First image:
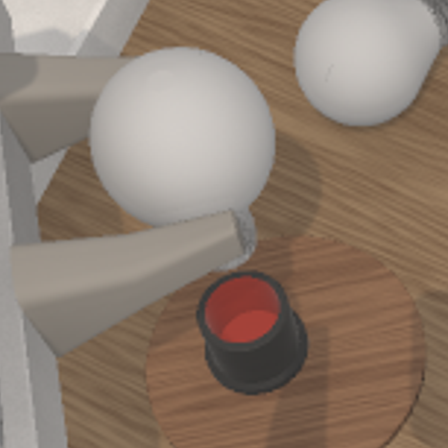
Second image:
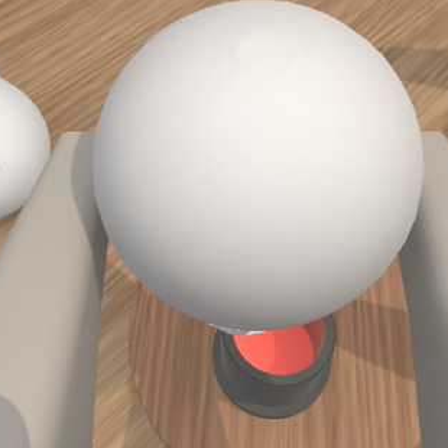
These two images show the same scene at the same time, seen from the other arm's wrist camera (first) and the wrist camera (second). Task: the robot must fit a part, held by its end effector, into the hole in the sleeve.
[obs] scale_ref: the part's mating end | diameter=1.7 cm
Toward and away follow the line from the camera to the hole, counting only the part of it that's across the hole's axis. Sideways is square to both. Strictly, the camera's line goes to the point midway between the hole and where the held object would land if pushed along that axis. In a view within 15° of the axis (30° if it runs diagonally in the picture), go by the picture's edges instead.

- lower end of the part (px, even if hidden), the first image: [222, 242]
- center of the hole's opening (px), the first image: [242, 309]
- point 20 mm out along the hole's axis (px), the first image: [225, 266]
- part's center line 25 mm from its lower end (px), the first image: [198, 180]
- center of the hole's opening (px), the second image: [278, 327]
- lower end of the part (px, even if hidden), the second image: [242, 290]
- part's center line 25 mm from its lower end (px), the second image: [249, 221]
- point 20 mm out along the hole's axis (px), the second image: [289, 289]
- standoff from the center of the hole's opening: 18.4 mm
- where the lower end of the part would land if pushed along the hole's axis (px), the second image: [239, 325]
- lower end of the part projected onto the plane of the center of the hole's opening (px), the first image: [238, 282]
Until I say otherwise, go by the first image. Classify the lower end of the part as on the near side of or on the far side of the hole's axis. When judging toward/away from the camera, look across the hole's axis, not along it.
far side
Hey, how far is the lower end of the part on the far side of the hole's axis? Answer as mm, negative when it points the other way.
7.8
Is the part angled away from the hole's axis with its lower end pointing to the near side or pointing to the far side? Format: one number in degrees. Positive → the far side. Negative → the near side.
0
